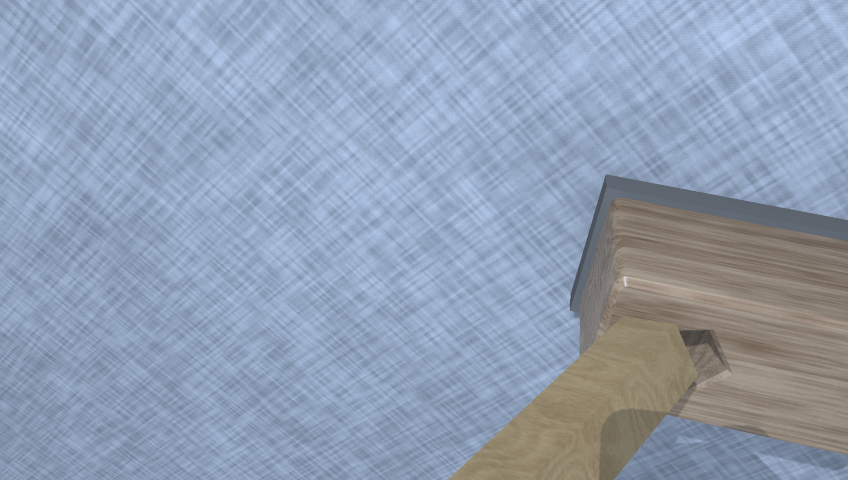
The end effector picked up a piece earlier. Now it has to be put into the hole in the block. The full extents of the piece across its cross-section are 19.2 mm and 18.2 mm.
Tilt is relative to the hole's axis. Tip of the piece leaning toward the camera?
No
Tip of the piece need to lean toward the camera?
Yes
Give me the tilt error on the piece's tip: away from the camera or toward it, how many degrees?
Away from the camera, 12°
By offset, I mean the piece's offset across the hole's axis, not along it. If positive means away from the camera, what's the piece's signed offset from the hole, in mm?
-8.7 mm
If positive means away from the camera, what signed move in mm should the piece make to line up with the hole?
+8.7 mm
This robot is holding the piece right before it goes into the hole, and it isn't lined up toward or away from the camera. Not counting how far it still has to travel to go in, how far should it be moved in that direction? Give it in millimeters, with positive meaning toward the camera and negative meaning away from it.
-8.7 mm
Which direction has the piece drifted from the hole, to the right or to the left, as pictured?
It has drifted to the left.
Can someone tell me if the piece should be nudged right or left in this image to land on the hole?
It should be nudged right.
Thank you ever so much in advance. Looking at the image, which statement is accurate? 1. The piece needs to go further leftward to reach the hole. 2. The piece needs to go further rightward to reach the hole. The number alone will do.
2
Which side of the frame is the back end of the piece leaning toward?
Left
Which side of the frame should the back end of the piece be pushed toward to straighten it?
Right
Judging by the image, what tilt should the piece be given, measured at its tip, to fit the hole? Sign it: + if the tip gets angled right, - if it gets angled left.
-28°
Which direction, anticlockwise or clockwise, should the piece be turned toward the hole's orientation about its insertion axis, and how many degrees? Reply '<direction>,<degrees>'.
clockwise,6
